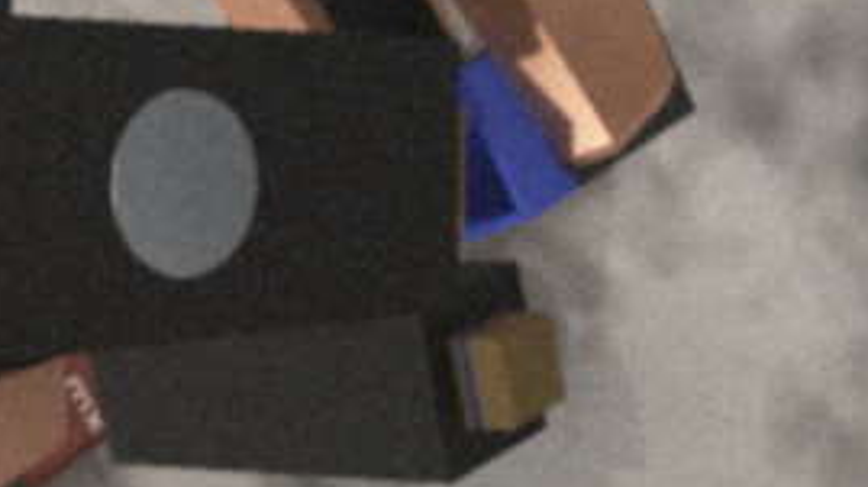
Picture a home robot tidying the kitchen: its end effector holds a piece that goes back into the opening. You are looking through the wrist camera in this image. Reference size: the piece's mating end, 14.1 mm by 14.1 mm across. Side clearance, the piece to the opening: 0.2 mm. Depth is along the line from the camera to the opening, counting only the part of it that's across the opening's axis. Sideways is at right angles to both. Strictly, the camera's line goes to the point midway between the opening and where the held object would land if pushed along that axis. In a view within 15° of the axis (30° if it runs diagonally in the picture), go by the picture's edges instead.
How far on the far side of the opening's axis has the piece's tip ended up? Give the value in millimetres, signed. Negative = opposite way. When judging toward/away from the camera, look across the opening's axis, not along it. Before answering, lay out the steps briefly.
Tip at (415, 169), opening at (438, 167)
Gap along the axis ≈ 5.1 mm
Pushed straight in, it lands at (442, 154)
Its miss has a component of 10.8 px towards the camera
Scale that way ≈ 7.31 px/mm
Offset = 10.8 / 7.31 = 1.5 mm
Answer: -1.5
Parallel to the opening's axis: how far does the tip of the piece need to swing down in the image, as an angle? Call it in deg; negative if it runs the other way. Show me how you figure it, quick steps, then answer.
Tip at (415, 169)
30 mm back along its center line: (194, 175)
If it were straight, that would be at (230, 274)
The difference has a component of 104.7 px up in the image
At about 11.05 px/mm, that's 104.7 / 11.05 = 9.5 mm
Its back end leans asin(9.5 / 30) = 18° that way, so its tip points down in the image
Answer: -18
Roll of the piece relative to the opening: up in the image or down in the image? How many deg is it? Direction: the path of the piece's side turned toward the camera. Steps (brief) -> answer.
Across its tip, its midline runs from (415, 233) to (416, 104)
Matched to the opening, that would run from (429, 231) to (402, 107)
So it's rolled about 18° down in the image
Answer: down, 18 degrees
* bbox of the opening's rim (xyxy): [361, 84, 518, 246]
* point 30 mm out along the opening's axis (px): (261, 269)
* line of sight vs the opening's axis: 39 degrees
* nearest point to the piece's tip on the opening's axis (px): (411, 183)
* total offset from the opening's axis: 1.8 mm
